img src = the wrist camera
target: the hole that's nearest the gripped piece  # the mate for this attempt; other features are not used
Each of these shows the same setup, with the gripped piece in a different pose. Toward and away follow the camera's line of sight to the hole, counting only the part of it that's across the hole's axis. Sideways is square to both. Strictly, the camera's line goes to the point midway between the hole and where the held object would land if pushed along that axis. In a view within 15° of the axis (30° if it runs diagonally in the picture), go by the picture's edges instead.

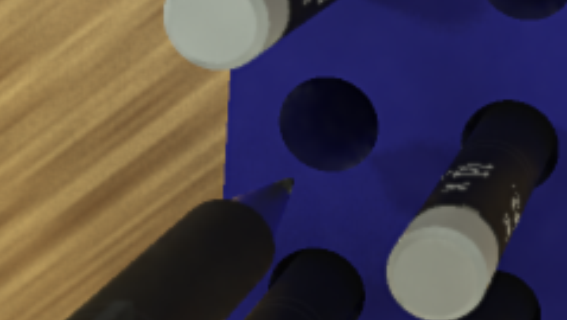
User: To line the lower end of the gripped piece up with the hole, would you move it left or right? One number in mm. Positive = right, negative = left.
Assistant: 0
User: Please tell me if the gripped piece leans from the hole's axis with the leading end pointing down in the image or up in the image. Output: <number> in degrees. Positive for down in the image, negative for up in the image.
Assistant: 0.2

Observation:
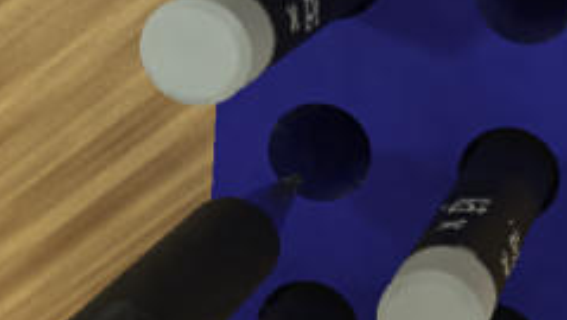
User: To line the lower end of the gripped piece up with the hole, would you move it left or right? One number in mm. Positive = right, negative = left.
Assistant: 0
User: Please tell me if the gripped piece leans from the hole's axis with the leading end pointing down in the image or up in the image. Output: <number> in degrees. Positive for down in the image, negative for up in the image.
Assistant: 0.0

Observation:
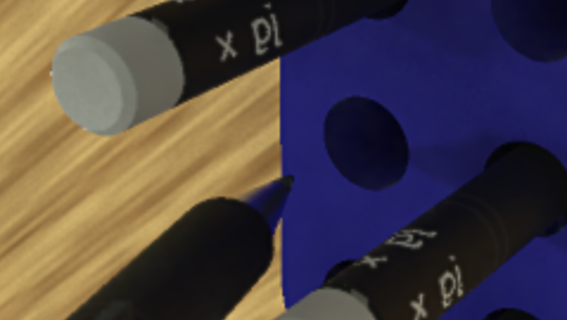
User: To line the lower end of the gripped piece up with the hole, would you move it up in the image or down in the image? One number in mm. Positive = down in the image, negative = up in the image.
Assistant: 1
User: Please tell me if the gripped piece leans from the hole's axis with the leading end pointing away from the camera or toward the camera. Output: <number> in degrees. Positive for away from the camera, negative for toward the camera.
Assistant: 20.6

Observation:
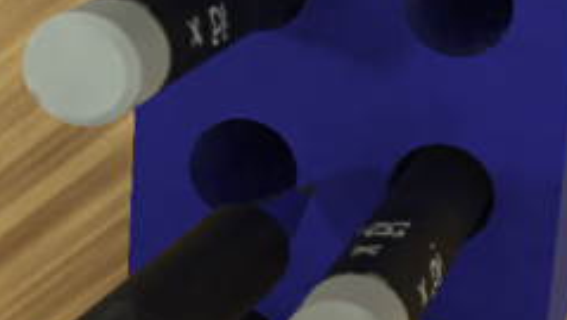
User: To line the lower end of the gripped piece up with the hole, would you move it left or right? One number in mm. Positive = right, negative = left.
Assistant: -9
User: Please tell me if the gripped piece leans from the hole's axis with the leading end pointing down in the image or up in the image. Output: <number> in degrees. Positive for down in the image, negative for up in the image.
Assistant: 1.0

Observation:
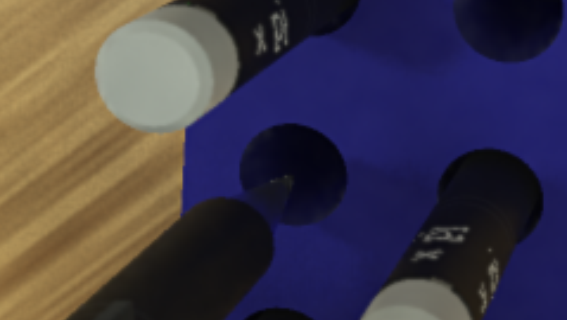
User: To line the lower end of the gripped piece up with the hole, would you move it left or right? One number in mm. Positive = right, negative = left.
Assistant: 0
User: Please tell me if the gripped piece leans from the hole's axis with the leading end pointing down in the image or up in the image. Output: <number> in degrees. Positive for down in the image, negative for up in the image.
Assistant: 0.0

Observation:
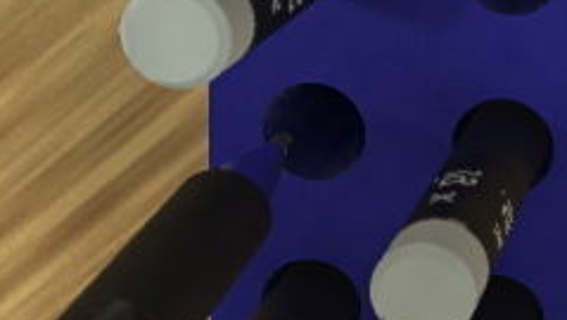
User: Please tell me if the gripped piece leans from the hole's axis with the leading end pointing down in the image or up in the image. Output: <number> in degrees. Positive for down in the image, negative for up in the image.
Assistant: -3.8

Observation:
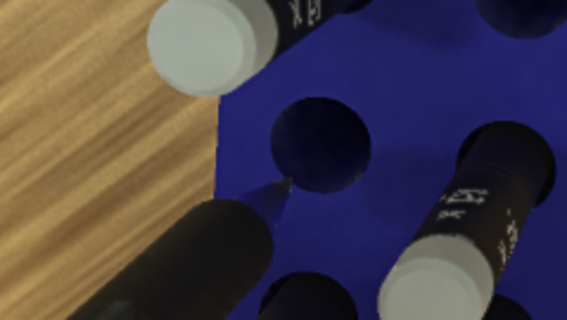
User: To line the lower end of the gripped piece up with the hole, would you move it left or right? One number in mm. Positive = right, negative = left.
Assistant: 0
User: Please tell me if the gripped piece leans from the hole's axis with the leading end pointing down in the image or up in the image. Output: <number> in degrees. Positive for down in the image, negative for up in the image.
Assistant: 0.2

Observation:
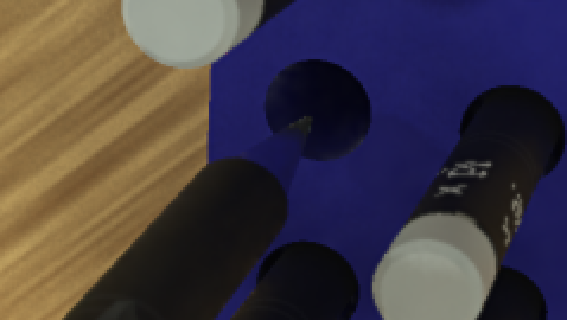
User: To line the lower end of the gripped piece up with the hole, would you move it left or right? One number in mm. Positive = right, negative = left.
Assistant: -1
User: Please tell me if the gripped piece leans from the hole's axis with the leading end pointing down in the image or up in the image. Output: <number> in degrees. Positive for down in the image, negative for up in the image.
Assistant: -4.9
